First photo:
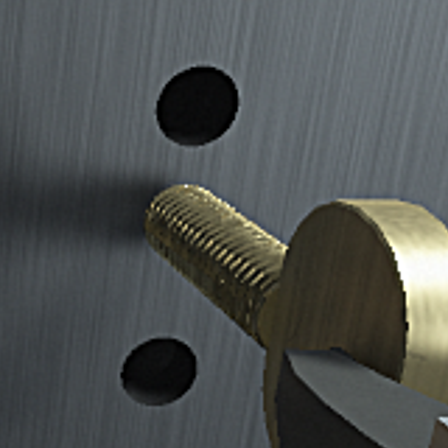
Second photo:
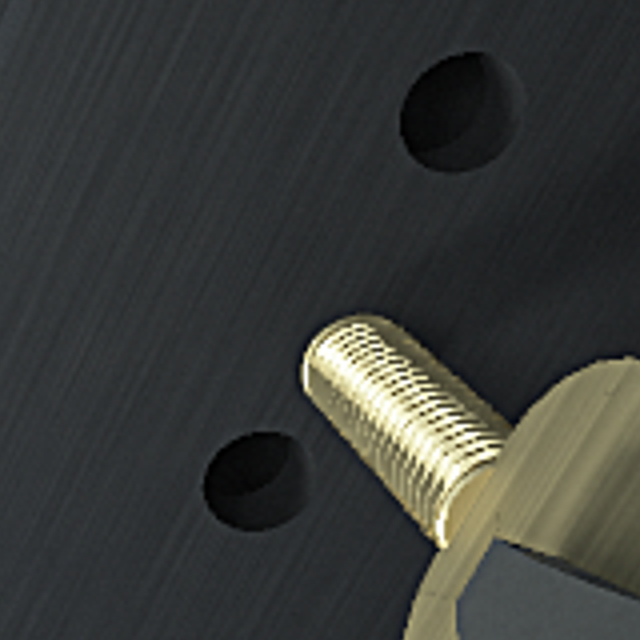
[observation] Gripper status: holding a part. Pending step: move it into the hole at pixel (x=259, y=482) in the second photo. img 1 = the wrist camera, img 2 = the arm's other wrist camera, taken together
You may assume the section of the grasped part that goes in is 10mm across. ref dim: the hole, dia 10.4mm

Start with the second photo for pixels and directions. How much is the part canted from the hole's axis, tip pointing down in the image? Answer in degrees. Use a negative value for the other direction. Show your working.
Tip at (356, 364)
30 mm back along its center line: (501, 512)
If it were straight, that would be at (504, 513)
The difference has a component of 1.6 px up in the image
At about 12.83 px/mm, that's 1.6 / 12.83 = 0.1 mm
Its tail end leans asin(0.1 / 30) = 0° that way
Answer: 0
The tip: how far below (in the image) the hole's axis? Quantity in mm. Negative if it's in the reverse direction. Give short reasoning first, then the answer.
Tip at (356, 364), hole at (259, 482)
Gap along the axis ≈ 2.7 mm
Pushed straight in, it lands at (346, 353)
Its miss has a component of 131.2 px up in the image
Scale that way ≈ 10.13 px/mm
Offset = 131.2 / 10.13 = 13.0 mm
Answer: -13.0
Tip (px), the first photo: (179, 220)
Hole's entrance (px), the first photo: (197, 106)
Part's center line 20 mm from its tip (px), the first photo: (251, 277)
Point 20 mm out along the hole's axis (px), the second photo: (332, 585)
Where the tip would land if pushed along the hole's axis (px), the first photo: (171, 213)
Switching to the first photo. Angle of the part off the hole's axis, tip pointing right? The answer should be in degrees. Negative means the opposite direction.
-1
